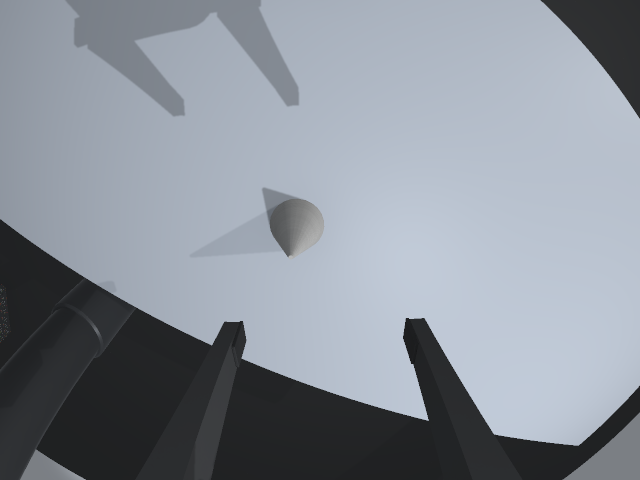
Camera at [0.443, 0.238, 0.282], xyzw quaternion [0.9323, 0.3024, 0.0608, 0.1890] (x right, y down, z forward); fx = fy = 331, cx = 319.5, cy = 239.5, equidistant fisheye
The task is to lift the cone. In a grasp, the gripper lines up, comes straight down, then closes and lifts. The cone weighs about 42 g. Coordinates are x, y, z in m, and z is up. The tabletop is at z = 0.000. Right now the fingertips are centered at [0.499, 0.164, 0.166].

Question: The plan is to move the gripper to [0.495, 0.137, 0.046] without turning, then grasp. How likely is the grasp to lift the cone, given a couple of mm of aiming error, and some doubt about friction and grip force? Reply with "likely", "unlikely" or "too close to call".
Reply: too close to call

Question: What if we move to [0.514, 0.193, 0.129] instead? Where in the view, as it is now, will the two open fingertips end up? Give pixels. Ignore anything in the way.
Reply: [311, 263] and [444, 260]

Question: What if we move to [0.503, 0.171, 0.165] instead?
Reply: [259, 323] and [419, 319]

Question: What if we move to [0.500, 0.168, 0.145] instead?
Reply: [258, 298] and [401, 295]

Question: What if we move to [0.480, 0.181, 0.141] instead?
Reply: [238, 256] and [387, 254]

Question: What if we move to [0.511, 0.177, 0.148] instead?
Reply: [285, 301] and [430, 296]

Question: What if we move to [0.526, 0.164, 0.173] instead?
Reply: [293, 366] and [446, 358]

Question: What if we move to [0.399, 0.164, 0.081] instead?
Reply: [148, 170] and [250, 162]

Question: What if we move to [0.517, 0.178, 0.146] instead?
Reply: [296, 305] and [437, 300]
